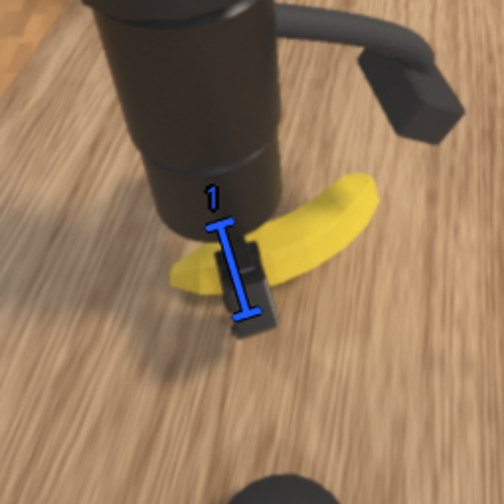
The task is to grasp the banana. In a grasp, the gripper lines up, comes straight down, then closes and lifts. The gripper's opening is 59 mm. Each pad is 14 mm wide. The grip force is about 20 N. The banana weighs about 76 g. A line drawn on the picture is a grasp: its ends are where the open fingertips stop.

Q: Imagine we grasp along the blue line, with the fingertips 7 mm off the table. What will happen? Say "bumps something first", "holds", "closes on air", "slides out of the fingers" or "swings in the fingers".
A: holds
